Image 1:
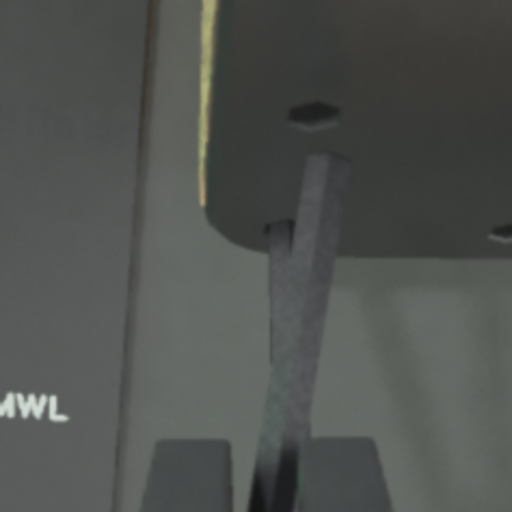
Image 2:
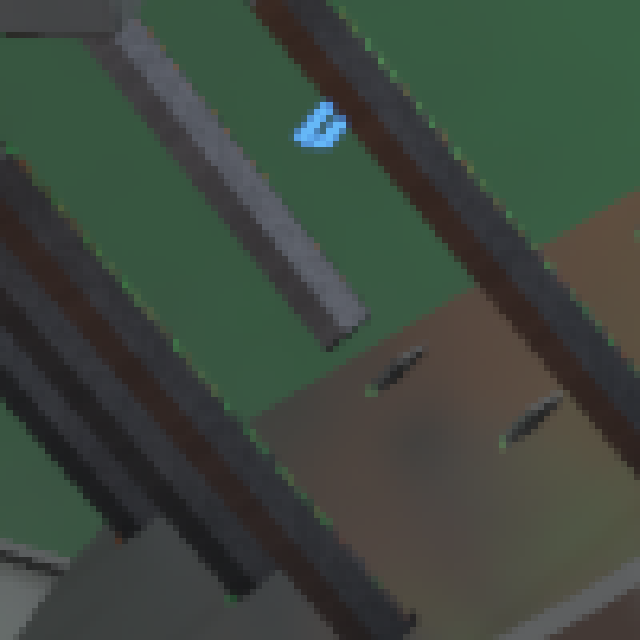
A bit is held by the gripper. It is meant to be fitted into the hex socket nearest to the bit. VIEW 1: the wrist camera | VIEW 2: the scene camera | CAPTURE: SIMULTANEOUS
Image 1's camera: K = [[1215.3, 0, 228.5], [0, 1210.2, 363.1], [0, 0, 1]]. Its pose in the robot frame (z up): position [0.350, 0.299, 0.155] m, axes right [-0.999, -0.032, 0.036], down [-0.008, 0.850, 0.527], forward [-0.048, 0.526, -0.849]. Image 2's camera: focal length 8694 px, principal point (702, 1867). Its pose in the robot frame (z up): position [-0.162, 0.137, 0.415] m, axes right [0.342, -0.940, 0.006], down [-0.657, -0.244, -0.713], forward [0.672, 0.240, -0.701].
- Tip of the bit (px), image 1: (329, 159)
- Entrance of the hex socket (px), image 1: (314, 116)
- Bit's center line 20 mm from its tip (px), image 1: (296, 358)
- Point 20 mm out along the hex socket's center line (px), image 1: (319, 309)
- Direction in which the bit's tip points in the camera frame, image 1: [0.17, -0.97, 0.19]
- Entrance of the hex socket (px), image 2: (397, 370)
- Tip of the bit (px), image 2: (350, 334)
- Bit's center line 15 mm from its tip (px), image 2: (222, 172)
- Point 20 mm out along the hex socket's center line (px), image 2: (224, 163)
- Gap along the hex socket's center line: 5 mm
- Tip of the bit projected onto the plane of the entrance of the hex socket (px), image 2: (388, 381)
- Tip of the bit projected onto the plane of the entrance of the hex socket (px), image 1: (328, 117)

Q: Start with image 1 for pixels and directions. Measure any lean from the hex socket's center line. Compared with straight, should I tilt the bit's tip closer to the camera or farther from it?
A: Farther from the camera.

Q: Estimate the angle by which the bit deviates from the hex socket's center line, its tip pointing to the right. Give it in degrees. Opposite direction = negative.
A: +11

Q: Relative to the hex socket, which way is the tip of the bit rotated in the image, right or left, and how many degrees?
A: Right, 11 degrees
